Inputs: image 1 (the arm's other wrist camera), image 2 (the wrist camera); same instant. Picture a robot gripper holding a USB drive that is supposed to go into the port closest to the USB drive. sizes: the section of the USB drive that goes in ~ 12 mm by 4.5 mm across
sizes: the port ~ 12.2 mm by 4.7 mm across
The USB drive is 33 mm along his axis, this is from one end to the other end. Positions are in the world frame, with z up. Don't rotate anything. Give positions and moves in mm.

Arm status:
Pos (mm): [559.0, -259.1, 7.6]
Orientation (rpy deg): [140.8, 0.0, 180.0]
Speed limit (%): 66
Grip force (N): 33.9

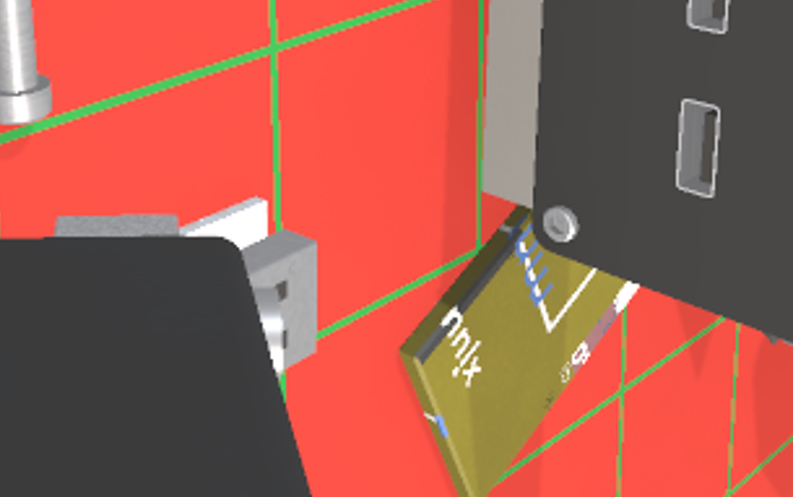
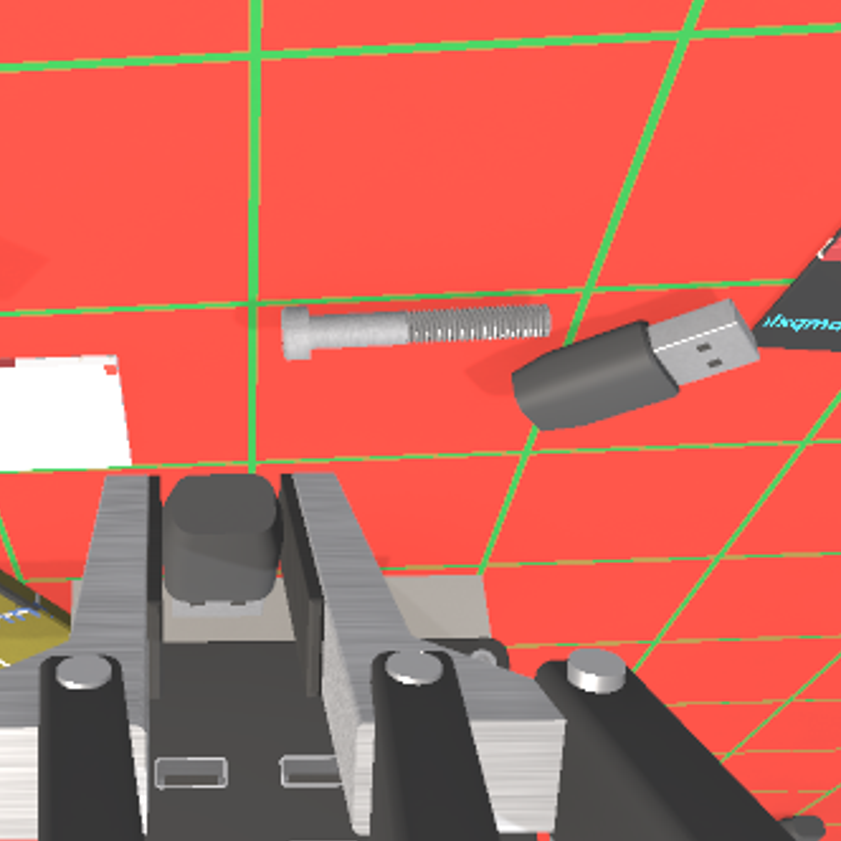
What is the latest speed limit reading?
66%
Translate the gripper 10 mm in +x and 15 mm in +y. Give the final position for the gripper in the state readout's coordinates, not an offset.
[569.0, -244.1, 7.6]
